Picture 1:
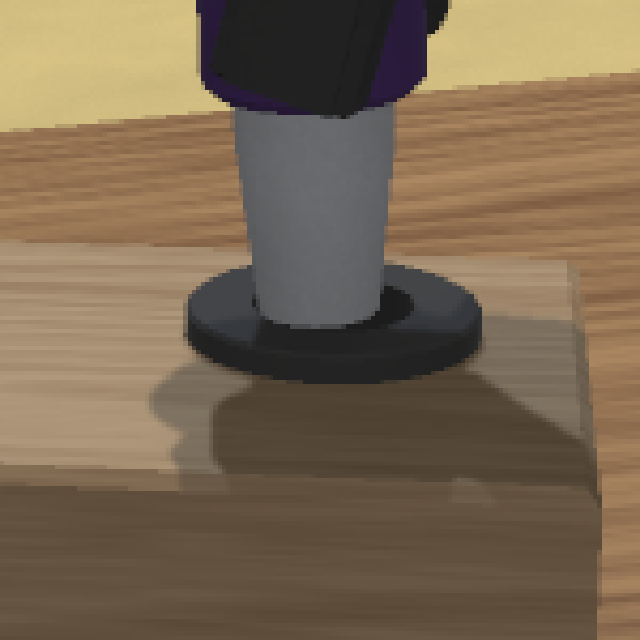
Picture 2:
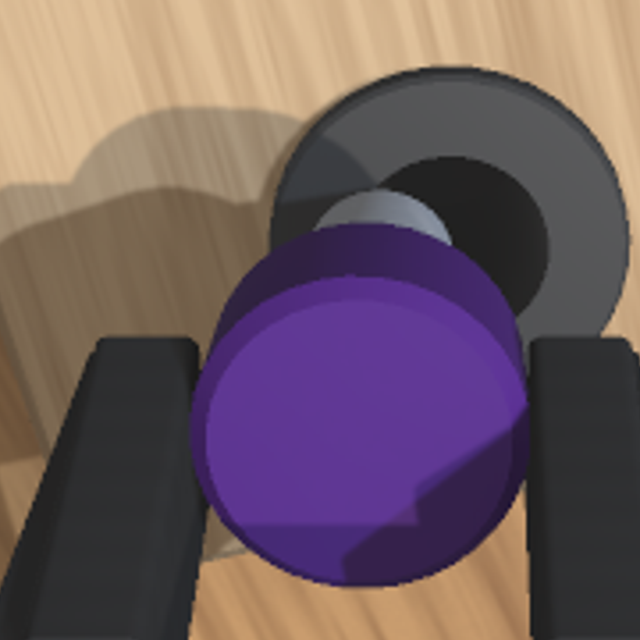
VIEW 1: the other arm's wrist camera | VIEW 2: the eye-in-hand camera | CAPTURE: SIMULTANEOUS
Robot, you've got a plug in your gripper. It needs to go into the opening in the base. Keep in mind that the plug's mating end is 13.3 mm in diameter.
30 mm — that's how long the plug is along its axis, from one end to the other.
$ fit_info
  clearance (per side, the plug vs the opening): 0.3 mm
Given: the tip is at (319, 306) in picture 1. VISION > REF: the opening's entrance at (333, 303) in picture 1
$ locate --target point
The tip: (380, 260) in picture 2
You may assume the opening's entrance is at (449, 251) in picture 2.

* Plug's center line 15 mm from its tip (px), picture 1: (314, 133)
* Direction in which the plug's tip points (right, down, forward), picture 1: [0.04, 0.97, 0.25]
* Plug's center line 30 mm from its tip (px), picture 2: (359, 442)
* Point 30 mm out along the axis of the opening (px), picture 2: (459, 445)
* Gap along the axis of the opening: 1.3 mm
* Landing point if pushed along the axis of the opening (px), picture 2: (380, 253)
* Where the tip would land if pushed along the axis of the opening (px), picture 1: (318, 321)
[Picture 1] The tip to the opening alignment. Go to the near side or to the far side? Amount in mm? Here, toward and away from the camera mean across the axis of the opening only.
Far side, 4.6 mm
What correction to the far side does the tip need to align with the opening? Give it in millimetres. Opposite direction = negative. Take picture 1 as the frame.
+4.6
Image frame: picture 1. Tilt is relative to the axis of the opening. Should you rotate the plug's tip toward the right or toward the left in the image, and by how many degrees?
Toward the left, 2°
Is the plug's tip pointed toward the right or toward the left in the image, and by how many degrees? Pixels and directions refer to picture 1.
Toward the right, 2°
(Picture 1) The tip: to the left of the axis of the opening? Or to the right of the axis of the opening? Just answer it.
Left
